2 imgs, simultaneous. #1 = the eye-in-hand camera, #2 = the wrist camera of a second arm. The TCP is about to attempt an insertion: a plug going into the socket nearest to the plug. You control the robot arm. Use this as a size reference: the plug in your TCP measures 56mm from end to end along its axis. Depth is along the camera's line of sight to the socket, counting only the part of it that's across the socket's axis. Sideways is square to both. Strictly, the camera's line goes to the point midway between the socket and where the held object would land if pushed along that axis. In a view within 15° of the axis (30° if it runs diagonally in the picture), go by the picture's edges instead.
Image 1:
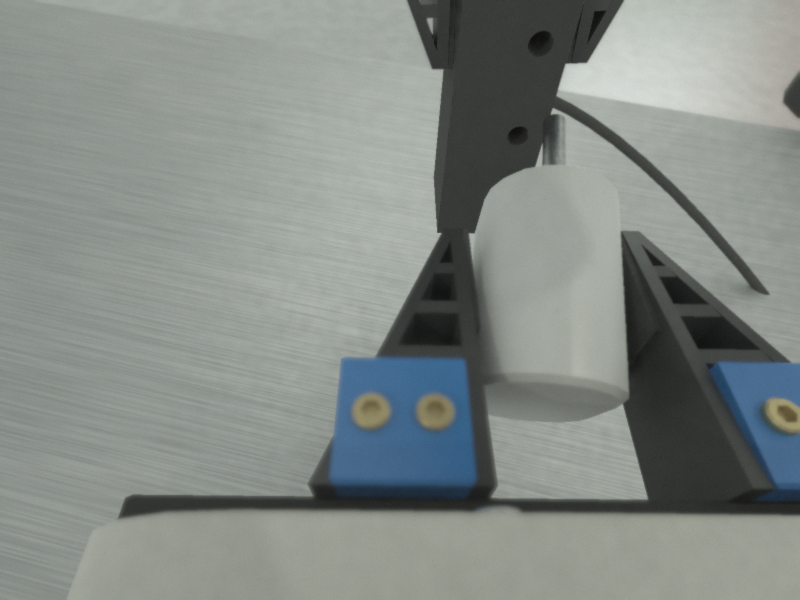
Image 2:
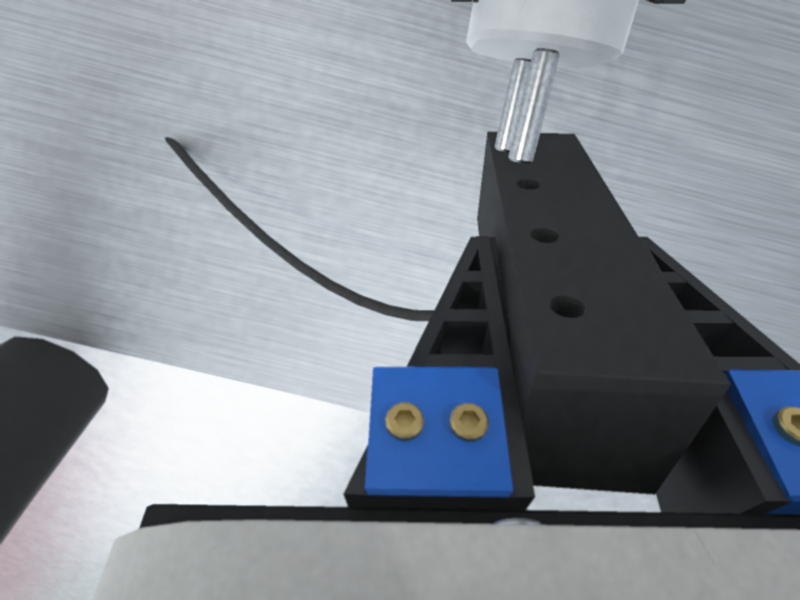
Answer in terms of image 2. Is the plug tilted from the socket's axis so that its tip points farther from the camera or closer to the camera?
closer
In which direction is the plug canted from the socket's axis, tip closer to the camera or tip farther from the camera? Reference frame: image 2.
closer
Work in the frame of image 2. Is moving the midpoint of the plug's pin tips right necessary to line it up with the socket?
yes
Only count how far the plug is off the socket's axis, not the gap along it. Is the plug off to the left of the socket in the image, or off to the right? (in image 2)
It's off to the left.
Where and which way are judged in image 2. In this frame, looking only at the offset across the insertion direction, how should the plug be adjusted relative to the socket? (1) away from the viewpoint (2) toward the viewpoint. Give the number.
1
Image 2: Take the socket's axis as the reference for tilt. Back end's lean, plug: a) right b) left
a
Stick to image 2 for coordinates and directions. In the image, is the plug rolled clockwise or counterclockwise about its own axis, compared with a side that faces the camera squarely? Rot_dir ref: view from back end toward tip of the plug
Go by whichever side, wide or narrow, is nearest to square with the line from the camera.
counterclockwise
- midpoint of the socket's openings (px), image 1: (509, 170)
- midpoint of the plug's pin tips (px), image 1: (541, 151)
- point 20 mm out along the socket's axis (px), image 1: (522, 226)
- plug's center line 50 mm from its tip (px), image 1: (535, 370)
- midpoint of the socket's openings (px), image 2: (522, 165)
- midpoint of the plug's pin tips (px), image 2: (511, 155)
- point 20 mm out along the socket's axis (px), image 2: (539, 66)
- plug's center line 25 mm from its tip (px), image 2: (546, 8)
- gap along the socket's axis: 0.58 cm
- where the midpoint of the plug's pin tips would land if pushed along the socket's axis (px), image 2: (506, 183)
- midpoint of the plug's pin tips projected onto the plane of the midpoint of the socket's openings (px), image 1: (536, 136)
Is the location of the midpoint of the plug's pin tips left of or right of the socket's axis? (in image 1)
right
